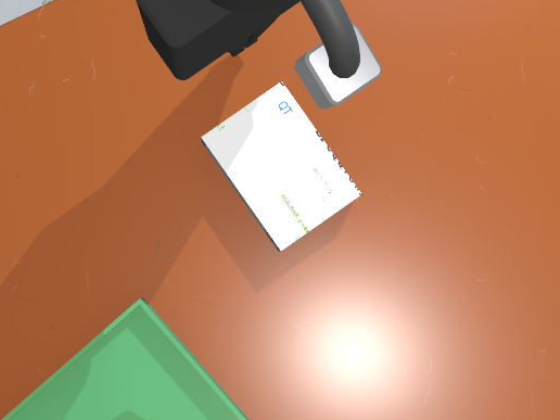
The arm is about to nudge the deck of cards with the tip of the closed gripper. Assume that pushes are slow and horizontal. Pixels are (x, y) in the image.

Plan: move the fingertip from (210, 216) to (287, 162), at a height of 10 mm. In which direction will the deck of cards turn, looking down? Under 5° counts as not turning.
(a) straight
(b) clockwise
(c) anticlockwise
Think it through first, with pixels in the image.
In the image, it goes mostly right.
The center of mass is at (279, 167).
The push's line passes through the center of mass.
Pushing right, through the center of mass, slides it with almost no turn.
Answer: a
